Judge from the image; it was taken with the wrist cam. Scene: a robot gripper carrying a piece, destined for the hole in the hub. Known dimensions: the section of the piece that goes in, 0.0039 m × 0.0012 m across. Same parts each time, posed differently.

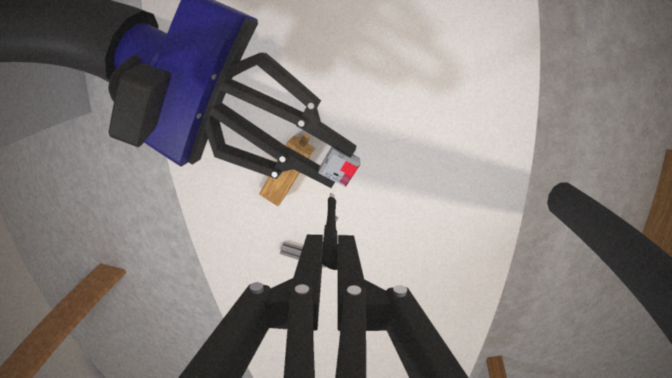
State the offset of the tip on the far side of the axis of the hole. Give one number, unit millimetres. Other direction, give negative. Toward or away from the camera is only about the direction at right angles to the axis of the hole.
3.4

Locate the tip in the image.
[332, 193]

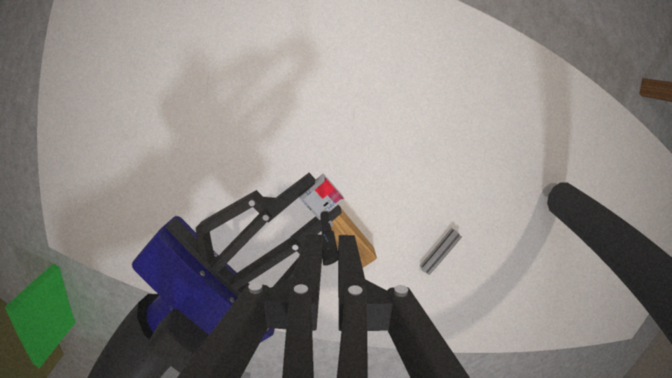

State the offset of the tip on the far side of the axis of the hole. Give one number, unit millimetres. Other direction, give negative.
1.3

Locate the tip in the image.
[323, 209]

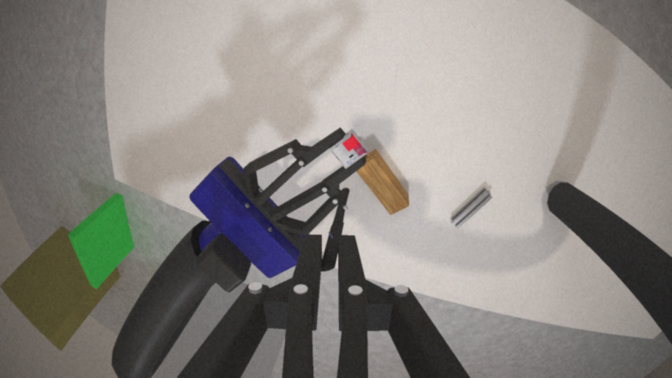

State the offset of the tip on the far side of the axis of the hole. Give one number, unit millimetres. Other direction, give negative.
0.4

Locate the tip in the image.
[347, 183]

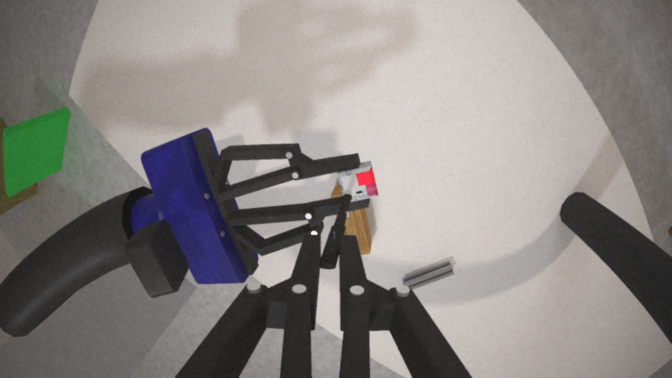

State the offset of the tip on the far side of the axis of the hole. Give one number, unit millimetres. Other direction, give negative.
-1.8

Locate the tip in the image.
[349, 189]

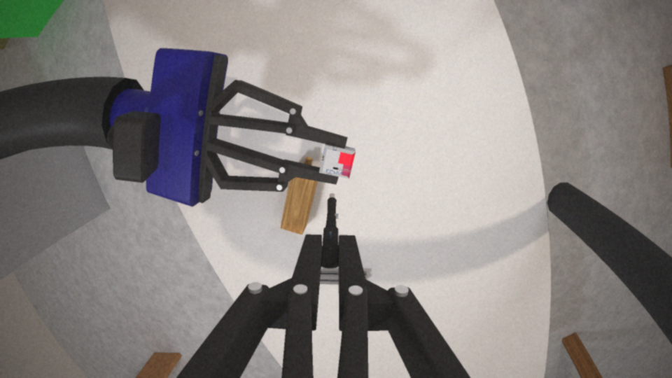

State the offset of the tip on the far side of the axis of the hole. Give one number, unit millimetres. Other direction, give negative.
10.1

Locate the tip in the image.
[332, 193]

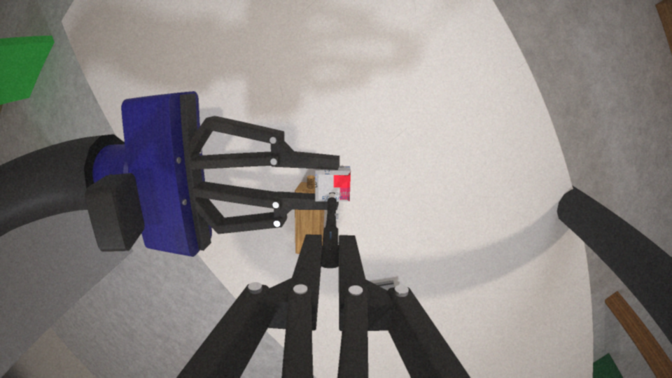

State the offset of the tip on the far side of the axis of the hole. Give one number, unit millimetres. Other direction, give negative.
0.0

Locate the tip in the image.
[332, 193]

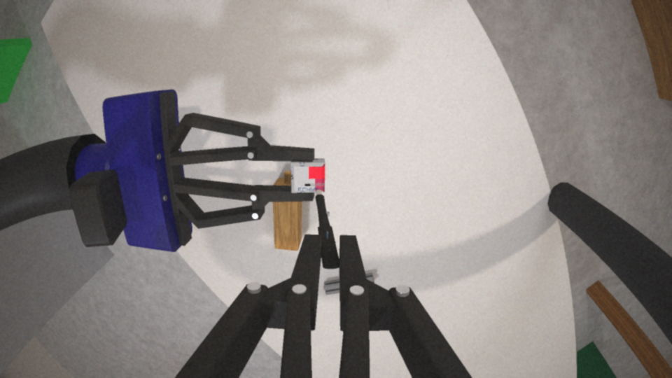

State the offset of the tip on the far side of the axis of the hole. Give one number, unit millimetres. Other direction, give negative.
0.7

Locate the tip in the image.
[318, 190]

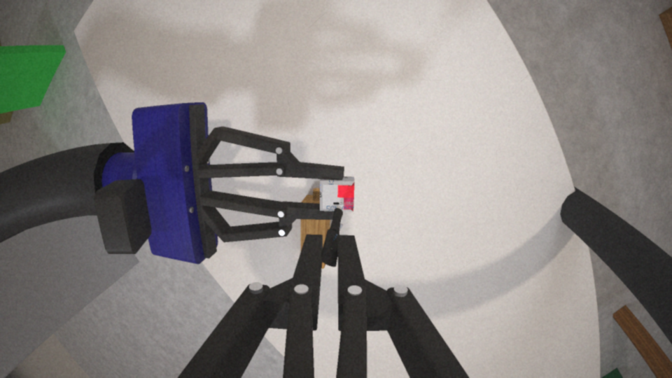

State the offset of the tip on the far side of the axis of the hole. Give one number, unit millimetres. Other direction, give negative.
1.3

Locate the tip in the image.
[339, 206]
